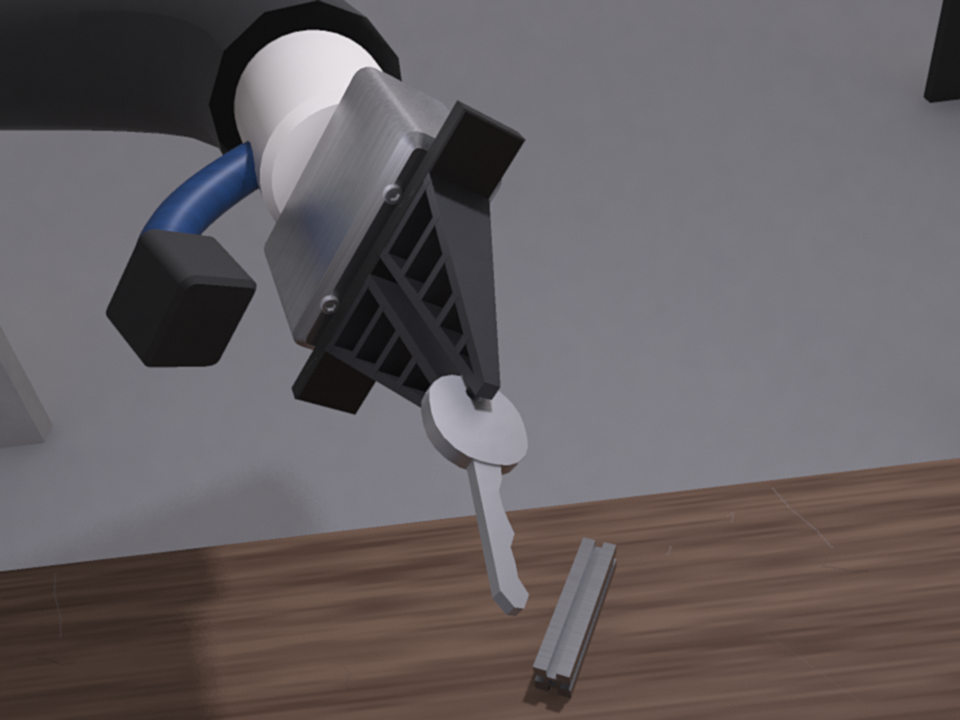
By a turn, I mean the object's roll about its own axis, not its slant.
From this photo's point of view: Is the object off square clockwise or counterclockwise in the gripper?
counterclockwise
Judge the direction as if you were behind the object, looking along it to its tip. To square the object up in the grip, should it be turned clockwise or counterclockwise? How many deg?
counterclockwise, 5°
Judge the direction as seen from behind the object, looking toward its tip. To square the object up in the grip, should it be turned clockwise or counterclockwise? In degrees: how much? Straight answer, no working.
counterclockwise, 5°
